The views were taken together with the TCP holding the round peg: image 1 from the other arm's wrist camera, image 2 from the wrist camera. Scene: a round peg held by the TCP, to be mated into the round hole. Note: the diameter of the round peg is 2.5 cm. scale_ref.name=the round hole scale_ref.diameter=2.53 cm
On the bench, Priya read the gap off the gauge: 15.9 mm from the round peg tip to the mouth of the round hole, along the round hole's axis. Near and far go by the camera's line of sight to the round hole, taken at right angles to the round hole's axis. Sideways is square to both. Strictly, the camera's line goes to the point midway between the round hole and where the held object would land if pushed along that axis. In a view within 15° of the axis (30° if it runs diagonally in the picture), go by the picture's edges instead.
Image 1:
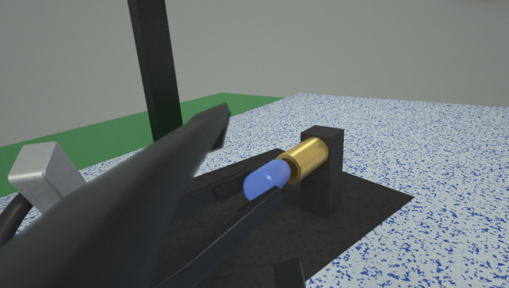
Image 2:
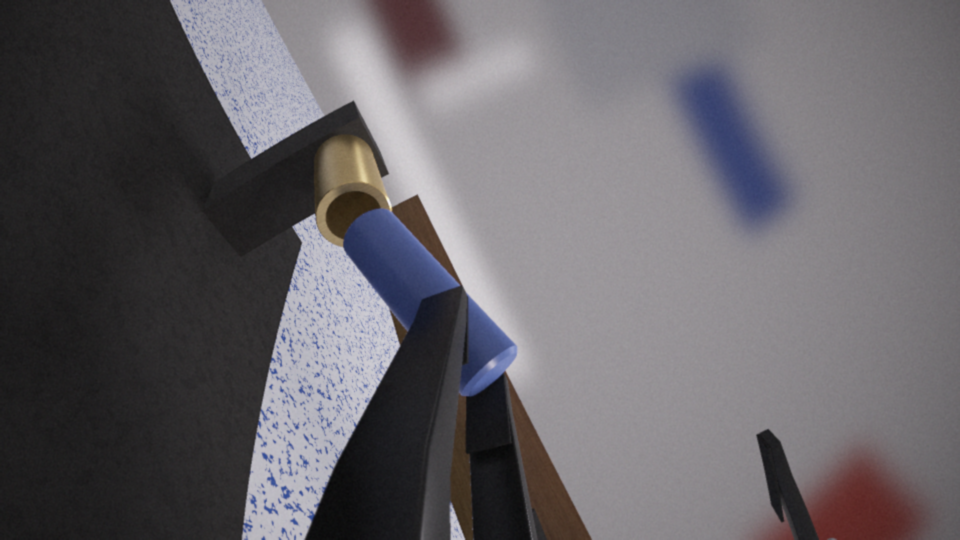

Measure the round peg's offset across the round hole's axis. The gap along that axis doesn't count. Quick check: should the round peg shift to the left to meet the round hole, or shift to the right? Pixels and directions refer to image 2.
It should shift to the left.
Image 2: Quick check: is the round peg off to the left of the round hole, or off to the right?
It's off to the right.
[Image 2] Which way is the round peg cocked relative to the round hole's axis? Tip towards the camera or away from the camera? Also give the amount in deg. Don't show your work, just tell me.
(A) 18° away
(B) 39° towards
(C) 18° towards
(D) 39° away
C
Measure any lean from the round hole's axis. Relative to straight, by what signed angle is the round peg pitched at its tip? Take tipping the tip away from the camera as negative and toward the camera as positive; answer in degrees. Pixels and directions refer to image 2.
+18°
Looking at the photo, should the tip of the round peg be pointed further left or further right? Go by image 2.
It should be pointed further right.
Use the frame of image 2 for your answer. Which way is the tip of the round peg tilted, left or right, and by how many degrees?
Left, 22 degrees
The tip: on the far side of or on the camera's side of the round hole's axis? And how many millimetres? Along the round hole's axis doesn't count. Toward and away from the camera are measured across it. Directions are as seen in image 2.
camera's side, 1 mm
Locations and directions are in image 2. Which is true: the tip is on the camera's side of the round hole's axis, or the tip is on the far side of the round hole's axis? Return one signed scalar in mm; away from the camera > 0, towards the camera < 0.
-1
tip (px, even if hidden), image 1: (278, 171)
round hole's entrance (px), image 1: (287, 169)
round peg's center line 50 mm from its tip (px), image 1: (266, 181)
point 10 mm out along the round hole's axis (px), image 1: (281, 173)
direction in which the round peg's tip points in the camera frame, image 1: [0.26, -0.08, 0.96]
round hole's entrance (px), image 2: (353, 216)
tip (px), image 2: (367, 230)
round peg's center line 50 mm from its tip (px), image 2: (443, 318)
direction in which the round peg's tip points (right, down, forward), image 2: [-0.64, -0.66, 0.39]
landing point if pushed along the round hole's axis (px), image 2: (362, 211)
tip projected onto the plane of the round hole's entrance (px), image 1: (287, 165)
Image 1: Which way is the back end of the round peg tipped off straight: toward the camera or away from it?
The back end is tipped toward the camera.
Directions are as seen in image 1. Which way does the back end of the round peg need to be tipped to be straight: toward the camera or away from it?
The back end needs to be tipped away from the camera.
